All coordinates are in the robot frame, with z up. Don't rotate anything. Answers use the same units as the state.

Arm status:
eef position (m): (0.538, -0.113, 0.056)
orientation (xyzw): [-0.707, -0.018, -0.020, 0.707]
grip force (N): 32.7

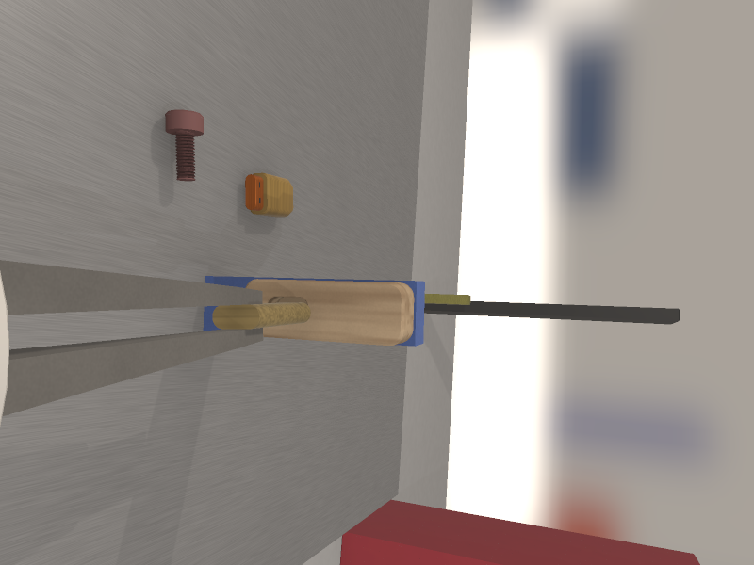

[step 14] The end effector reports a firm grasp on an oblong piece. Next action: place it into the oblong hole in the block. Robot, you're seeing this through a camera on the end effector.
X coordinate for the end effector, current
0.538 m
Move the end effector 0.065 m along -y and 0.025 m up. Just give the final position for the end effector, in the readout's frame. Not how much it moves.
(0.538, -0.178, 0.081)
